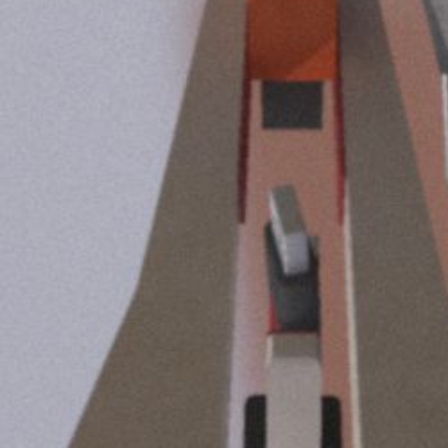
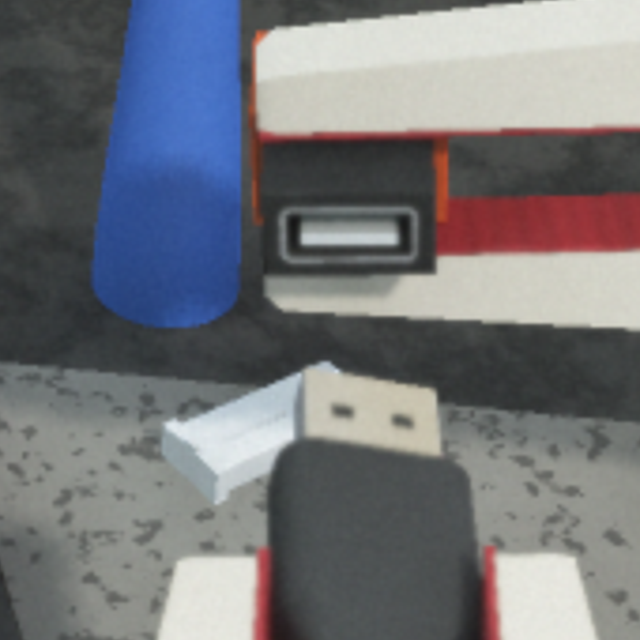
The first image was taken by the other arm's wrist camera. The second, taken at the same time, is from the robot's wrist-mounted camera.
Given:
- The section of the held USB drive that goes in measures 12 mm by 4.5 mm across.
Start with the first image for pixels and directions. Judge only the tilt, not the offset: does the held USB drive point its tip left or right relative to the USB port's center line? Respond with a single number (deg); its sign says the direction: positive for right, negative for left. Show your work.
Tip at [287, 208]
30 mm back along its center line: [294, 303]
If it were straight, that would be at [287, 299]
The difference has a component of 6.4 px right
At about 4.89 px/mm, that's 6.4 / 4.89 = 1.3 mm
Its back end leans asin(1.3 / 30) = 2° that way, so its tip points left
Final answer: -2
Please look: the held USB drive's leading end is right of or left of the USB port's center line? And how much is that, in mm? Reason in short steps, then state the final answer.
Tip at [287, 208], USB port at [292, 92]
Gap along the axis ≈ 29.5 mm
Pushed straight in, it lands at [287, 99]
Its miss has a component of 4.5 px left
Scale that way ≈ 5.95 px/mm
Offset = 4.5 / 5.95 = 0.8 mm
Final answer: 0.8 mm left
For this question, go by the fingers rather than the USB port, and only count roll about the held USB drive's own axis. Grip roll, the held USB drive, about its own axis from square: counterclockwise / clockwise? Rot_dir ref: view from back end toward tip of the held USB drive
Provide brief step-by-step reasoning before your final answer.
Across its tip, its midline runs from [276, 211] to [299, 206]
Square in the fingers, that would run from [275, 208] to [299, 208]
So it's rolled about 14° clockwise
Final answer: clockwise
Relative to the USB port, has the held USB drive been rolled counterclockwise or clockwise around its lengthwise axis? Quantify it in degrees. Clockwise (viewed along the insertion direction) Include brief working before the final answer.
Across its tip, its midline runs from [276, 211] to [299, 206]
Matched to the USB port, that would run from [275, 209] to [299, 208]
So it's rolled about 14° clockwise
Final answer: 14° clockwise
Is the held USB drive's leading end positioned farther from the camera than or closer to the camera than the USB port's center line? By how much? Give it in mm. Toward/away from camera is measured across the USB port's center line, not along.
1.5 mm closer
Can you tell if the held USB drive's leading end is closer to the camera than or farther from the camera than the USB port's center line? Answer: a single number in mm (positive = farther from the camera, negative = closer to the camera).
-1.5
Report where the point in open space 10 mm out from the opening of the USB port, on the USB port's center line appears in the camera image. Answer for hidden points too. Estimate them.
[292, 132]
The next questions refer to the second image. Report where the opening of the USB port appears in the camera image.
[348, 235]
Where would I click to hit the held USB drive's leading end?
[364, 397]
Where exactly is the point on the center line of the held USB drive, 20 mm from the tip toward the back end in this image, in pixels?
[372, 544]
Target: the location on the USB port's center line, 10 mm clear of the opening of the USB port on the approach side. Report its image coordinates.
[348, 288]
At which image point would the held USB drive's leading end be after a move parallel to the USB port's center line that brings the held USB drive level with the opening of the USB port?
[364, 228]
